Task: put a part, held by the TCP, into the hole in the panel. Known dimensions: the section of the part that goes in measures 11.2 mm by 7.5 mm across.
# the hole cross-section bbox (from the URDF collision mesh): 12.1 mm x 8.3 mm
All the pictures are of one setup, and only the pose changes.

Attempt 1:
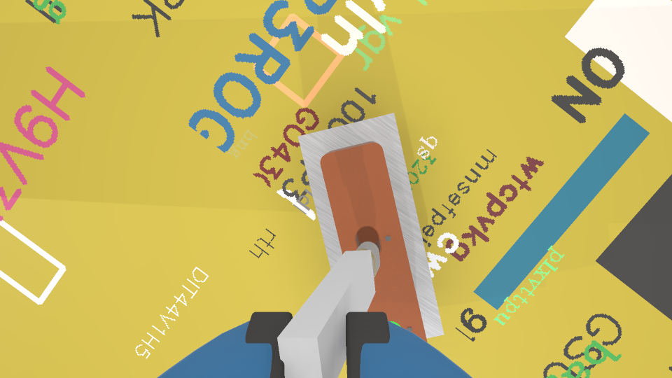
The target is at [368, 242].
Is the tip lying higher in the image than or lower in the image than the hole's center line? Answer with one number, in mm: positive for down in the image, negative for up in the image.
2.3
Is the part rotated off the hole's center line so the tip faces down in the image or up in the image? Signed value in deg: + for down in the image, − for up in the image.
-2.5
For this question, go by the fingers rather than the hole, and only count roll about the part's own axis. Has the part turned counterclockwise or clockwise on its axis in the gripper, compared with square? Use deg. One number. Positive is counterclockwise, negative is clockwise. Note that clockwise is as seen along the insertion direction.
7.1
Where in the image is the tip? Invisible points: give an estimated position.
[370, 254]
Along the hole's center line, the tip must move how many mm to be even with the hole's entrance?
Unclear from nearly end-on: about 6 to 24 mm. A look from the side would settle it.

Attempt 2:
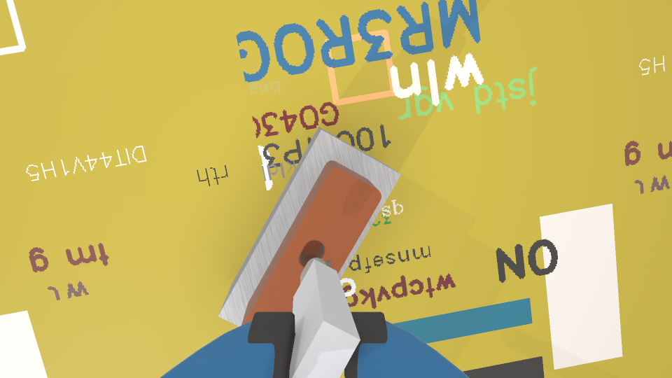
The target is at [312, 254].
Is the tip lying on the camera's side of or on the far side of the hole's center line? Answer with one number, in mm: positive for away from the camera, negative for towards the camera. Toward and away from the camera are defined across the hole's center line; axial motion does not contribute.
-0.2
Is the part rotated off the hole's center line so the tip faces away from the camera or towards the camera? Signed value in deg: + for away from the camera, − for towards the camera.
6.3
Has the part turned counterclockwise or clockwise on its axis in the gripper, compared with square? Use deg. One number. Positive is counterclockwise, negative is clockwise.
-28.8
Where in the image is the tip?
[313, 271]
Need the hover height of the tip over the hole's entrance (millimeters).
19.8 mm

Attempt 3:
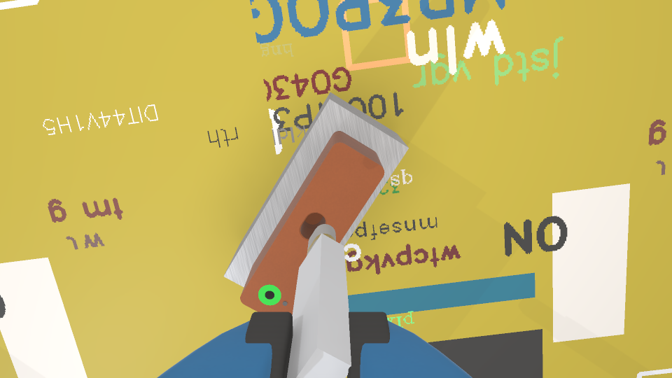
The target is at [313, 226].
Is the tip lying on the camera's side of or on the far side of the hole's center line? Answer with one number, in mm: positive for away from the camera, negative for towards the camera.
-5.9
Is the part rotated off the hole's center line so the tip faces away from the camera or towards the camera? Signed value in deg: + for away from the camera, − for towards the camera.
-0.2
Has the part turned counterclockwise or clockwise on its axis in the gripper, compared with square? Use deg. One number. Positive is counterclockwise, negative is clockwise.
-31.9
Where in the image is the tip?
[322, 235]
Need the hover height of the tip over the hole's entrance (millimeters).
23.5 mm

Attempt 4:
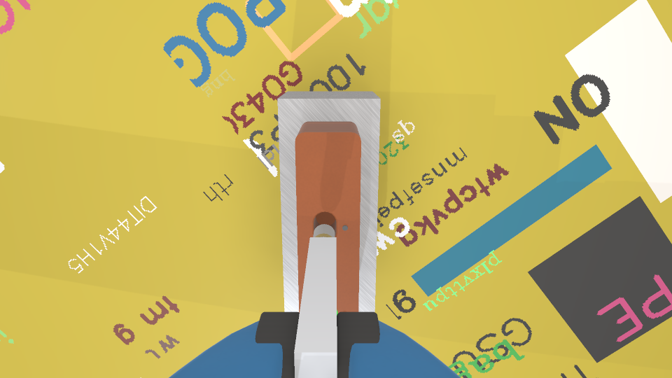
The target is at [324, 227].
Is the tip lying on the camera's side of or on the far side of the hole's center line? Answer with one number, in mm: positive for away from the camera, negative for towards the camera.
0.0
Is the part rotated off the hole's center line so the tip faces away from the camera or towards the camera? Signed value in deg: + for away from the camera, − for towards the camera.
0.0
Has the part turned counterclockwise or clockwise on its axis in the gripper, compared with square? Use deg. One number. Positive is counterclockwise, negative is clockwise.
0.0
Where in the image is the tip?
[324, 236]
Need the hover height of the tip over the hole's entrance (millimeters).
8.5 mm

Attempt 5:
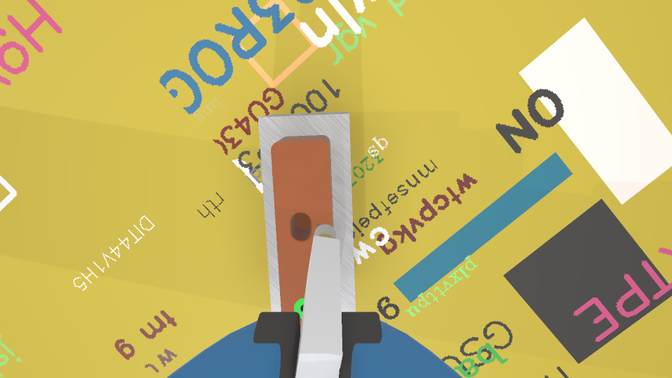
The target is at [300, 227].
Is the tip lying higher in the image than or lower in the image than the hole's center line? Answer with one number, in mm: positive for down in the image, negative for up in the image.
-4.2
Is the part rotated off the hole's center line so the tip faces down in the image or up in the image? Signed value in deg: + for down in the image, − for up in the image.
-5.1
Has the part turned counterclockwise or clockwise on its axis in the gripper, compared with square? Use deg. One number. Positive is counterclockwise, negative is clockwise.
-9.2
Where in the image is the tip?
[324, 236]
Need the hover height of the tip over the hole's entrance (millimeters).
27.6 mm

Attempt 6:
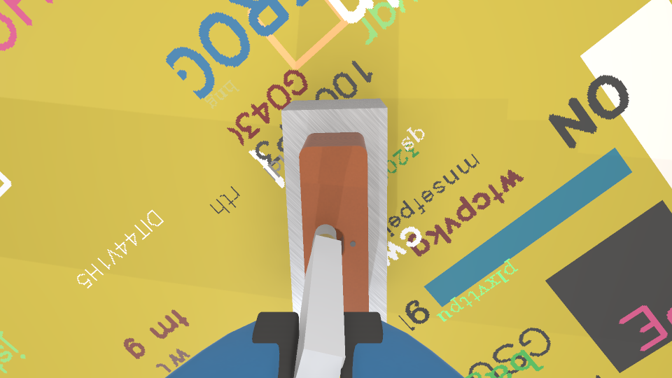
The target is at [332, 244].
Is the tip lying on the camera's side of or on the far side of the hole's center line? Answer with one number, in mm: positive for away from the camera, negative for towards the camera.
-3.4
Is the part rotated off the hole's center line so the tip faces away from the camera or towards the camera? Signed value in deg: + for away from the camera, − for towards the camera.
0.3
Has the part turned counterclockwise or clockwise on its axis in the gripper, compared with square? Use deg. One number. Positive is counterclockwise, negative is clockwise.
-14.3
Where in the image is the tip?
[324, 236]
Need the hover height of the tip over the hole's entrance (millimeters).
1.6 mm

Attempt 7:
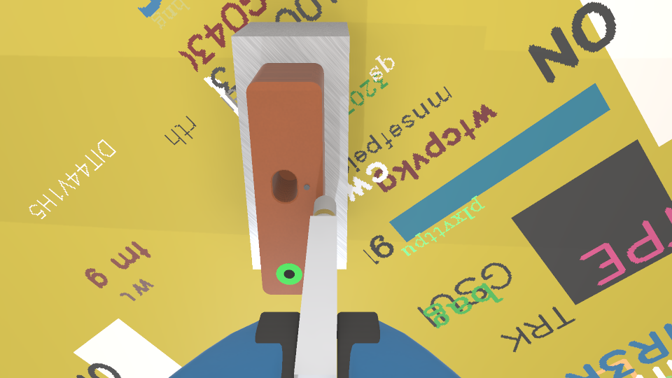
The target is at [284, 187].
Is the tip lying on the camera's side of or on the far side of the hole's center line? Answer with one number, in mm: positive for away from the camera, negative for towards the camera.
5.1
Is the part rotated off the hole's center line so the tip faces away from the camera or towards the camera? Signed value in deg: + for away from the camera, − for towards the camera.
-1.4
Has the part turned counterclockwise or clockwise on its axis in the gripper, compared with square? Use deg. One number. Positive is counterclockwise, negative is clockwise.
0.0
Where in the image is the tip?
[325, 205]
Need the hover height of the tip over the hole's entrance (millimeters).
0.3 mm

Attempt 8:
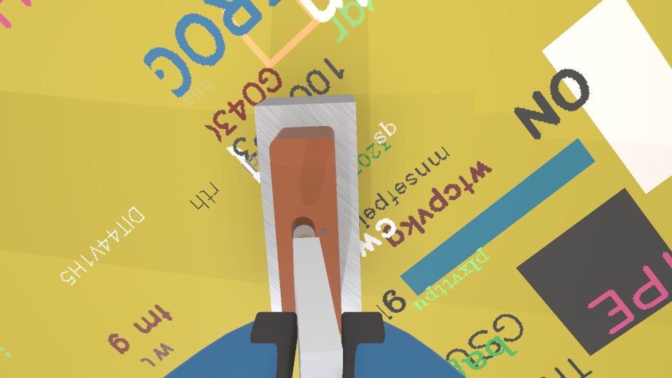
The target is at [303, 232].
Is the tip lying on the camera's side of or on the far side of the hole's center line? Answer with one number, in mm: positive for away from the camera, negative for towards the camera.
-2.3
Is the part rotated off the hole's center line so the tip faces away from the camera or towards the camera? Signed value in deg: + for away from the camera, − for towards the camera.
1.2
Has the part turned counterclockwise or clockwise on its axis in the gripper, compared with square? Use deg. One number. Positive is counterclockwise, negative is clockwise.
0.0
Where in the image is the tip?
[303, 236]
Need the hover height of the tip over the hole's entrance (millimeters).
10.2 mm
